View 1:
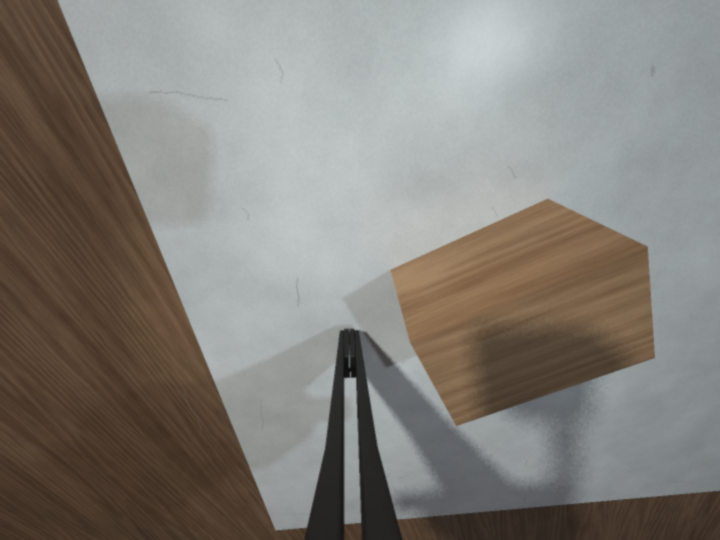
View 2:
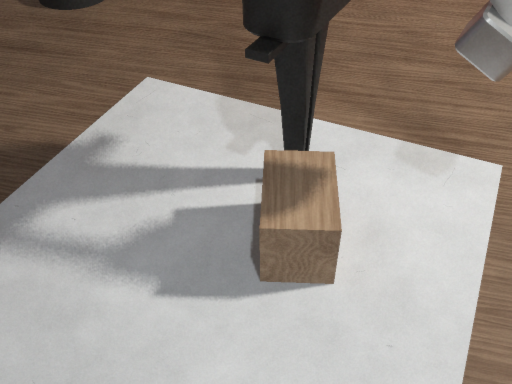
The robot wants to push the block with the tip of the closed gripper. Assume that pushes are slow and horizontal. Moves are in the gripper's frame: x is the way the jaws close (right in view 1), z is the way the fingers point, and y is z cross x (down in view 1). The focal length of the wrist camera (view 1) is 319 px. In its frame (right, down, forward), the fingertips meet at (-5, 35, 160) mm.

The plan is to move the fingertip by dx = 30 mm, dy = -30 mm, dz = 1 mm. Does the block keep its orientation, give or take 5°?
No.
